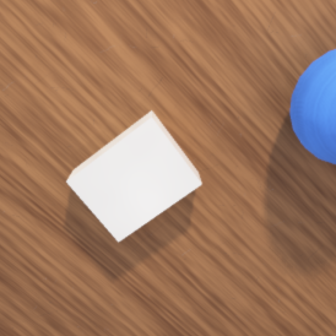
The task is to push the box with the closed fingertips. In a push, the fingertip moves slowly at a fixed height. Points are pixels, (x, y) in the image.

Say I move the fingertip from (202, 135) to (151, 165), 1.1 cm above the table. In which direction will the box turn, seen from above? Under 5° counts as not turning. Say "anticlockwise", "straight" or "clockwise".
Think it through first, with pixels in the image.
In the image, it goes mostly left.
The center of mass is at (135, 176).
The push's line passes through the center of mass.
Pushing left, through the center of mass, slides it with almost no turn.
Answer: straight
